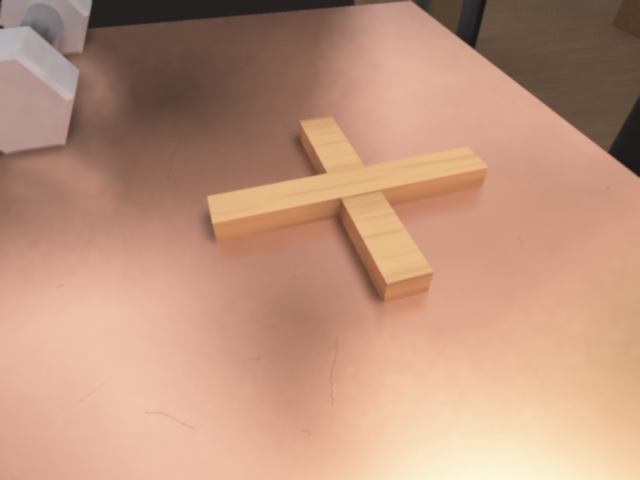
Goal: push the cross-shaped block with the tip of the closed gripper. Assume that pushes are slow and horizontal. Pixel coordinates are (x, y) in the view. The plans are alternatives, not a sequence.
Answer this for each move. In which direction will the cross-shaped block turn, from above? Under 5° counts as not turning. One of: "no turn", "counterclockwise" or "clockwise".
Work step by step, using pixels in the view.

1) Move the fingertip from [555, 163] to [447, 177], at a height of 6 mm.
Center of mass: [352, 191]
Looking along the push, its line passes 1 mm right of the center of mass.
That leaves almost no lever to turn it.
Answer: no turn

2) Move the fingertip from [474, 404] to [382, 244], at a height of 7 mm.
Center of mass: [352, 191]
Looking along the push, its line passes 1 mm left of the center of mass.
That leaves almost no lever to turn it.
Answer: no turn

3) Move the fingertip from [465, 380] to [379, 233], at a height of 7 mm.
Center of mass: [352, 191]
Looking along the push, its line passes 1 mm right of the center of mass.
That leaves almost no lever to turn it.
Answer: no turn

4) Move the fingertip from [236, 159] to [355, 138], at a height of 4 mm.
Center of mass: [352, 191]
Looking along the push, its line passes 47 mm left of the center of mass.
Pushing on the left turns it clockwise.
Answer: clockwise

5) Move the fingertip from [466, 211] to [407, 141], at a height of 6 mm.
Center of mass: [352, 191]
Looking along the push, its line passes 45 mm right of the center of mass.
Pushing on the right turns it counterclockwise.
Answer: counterclockwise

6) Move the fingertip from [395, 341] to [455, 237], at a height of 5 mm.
Center of mass: [352, 191]
Looking along the push, its line passes 53 mm right of the center of mass.
Pushing on the right turns it counterclockwise.
Answer: counterclockwise
